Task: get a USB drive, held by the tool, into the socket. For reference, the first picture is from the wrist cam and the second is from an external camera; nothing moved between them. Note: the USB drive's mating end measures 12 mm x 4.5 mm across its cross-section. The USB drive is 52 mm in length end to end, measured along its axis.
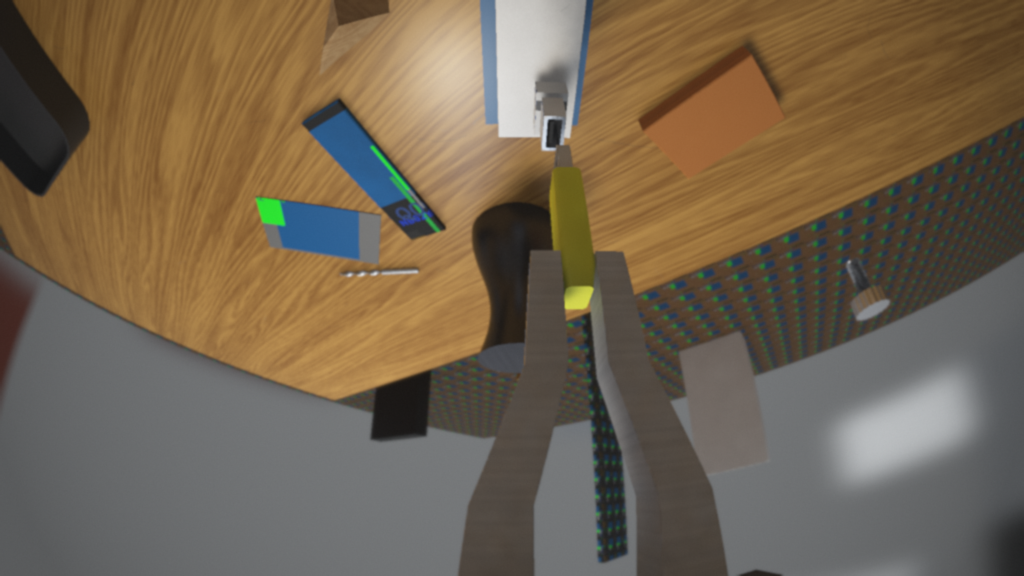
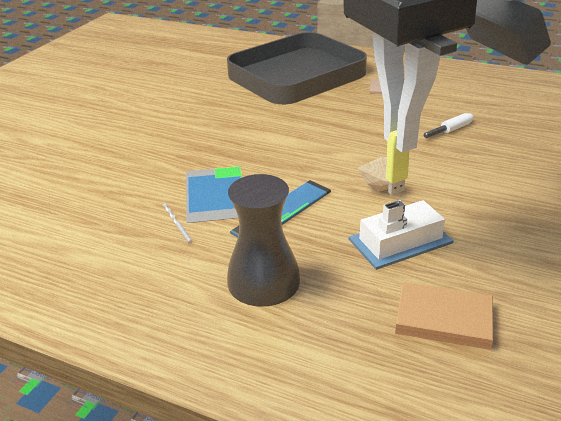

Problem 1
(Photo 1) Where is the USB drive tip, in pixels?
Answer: [561, 158]
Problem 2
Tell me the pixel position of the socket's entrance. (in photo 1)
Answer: [553, 133]
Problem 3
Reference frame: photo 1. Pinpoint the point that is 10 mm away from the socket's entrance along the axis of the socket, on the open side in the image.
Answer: [556, 150]
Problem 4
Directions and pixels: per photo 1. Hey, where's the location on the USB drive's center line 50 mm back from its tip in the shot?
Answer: [576, 291]
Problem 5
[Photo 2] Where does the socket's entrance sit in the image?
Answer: [394, 204]
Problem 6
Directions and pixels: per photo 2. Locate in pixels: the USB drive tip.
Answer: [396, 191]
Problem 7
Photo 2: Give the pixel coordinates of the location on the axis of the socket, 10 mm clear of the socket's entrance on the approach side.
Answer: [395, 194]
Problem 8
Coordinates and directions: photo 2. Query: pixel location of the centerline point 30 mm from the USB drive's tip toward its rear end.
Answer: [398, 158]
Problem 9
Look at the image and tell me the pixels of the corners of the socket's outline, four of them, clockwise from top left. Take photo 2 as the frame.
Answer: [385, 205], [399, 200], [403, 204], [389, 208]
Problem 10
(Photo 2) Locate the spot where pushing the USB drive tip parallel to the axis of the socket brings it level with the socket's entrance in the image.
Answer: [394, 205]
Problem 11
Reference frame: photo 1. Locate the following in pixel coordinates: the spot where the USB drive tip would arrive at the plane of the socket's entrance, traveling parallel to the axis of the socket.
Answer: [557, 134]
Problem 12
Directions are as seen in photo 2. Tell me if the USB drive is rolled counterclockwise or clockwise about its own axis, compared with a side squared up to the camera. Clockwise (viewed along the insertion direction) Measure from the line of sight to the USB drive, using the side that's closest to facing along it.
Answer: counterclockwise
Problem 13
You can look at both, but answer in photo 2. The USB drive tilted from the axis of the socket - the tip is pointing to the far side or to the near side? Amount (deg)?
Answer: far side, 1°
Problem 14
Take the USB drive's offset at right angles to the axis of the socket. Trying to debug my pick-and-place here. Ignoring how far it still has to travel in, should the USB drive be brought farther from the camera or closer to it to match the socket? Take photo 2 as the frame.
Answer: Farther
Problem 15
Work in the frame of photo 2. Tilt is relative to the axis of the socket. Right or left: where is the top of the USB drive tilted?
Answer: left
